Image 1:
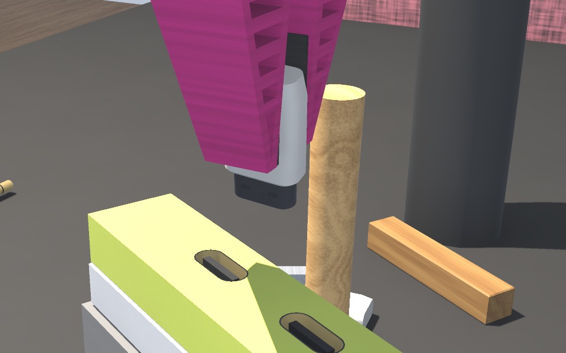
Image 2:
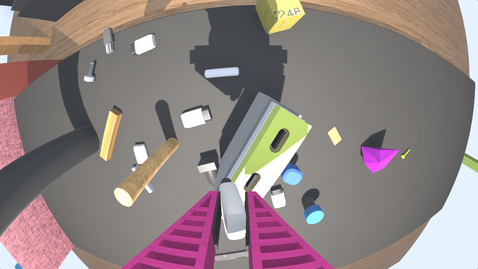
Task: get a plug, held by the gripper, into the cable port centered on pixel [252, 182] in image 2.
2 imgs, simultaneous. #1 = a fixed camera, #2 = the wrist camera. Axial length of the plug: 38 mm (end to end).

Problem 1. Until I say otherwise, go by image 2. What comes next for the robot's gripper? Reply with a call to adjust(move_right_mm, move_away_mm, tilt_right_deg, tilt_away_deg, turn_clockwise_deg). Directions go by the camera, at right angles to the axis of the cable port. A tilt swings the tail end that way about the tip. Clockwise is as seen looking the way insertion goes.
adjust(18.6, 3.5, -11, 4, 28)
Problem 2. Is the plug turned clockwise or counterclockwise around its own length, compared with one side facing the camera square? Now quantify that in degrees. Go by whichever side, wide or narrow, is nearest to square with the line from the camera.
10° clockwise
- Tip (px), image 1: x=265, y=196
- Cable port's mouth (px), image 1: x=220, y=265
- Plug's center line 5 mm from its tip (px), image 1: x=265, y=181
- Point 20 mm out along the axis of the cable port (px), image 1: x=220, y=194
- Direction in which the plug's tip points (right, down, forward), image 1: [0.00, 0.82, 0.57]
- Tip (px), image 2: x=226, y=189
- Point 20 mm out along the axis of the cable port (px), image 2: x=254, y=199
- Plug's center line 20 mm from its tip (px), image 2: x=230, y=206
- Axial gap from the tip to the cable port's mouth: 13 mm
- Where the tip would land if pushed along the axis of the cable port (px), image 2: x=227, y=179
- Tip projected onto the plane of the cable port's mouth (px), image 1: x=264, y=239
